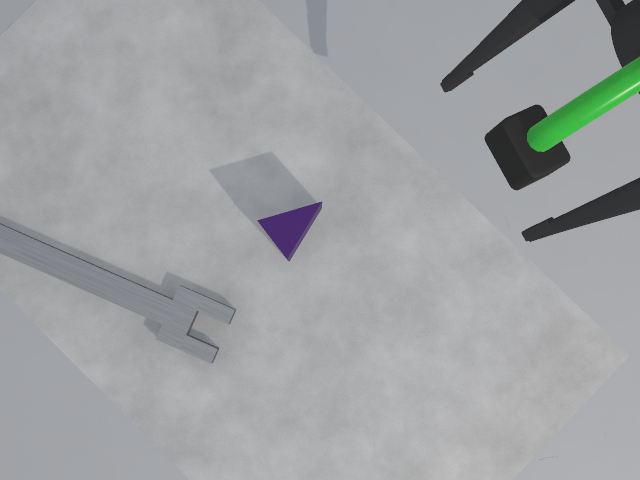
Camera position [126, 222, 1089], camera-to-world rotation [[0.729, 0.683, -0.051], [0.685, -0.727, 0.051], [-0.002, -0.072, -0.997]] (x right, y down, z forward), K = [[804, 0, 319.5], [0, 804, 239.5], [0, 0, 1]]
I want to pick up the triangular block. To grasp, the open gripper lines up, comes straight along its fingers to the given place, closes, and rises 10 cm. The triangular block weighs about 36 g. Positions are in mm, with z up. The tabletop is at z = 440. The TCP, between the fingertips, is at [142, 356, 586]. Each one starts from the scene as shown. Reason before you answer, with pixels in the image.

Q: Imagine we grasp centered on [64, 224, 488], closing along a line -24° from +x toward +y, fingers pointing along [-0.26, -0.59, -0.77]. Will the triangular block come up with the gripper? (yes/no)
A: Open fingertips: [237, 178] and [288, 301]
Their height above the table: 48 mm
Way in: clear.
Between the pads: nothing. They close 2 mm to the side of it.
Answer: no

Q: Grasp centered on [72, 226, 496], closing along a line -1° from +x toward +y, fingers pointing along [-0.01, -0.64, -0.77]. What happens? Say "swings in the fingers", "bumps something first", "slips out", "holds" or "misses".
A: Open fingertips: [225, 197] and [321, 291]
Their height above the table: 56 mm
Way in: clear.
Between the pads: nothing. They close 16 mm to the side of it.
Answer: misses

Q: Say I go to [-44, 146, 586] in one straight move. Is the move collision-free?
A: Path of the gripper's tip: [485, 160] to [43, 201]
Height above the table: 146 mm to 146 mm
Nothing is in the way.
Answer: Yes
